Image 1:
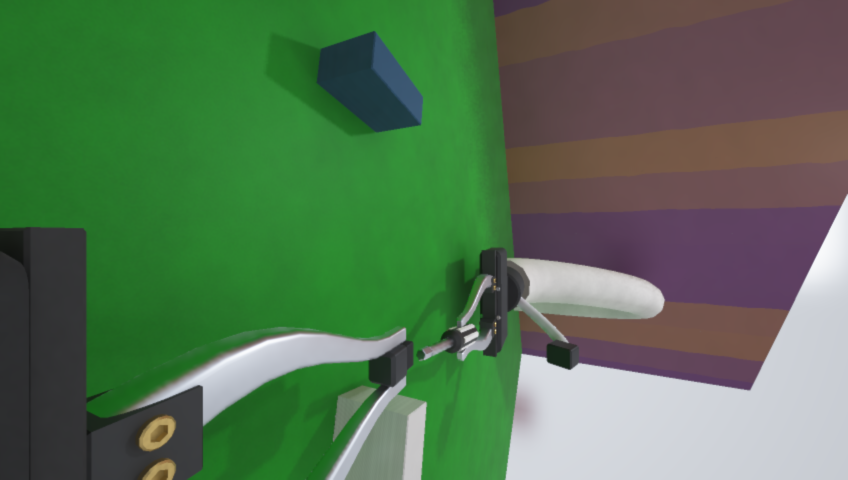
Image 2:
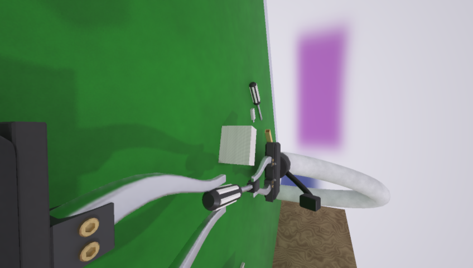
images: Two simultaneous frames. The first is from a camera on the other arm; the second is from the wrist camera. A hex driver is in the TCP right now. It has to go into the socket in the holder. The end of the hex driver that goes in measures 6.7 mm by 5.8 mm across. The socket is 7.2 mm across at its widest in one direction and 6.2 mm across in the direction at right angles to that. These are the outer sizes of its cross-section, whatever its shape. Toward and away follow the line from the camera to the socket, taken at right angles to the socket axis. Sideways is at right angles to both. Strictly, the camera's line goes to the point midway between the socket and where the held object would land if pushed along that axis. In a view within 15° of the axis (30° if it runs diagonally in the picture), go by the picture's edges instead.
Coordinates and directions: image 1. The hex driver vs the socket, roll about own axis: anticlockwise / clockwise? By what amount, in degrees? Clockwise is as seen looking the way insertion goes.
anticlockwise, 17 degrees
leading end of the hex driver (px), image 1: [420, 355]
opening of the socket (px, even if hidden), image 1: [403, 351]
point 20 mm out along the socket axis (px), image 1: [418, 340]
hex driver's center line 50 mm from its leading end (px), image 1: [448, 342]
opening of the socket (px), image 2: [250, 188]
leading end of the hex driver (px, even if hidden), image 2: [250, 186]
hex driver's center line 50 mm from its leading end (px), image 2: [236, 191]
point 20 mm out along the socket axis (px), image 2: [245, 192]
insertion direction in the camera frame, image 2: [0.40, 0.02, 0.92]
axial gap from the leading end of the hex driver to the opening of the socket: 13.1 mm
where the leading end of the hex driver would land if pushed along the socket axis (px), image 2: [253, 184]
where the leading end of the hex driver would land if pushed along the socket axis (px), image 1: [410, 363]
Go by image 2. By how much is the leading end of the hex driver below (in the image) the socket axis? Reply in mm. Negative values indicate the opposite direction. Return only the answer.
-5.7
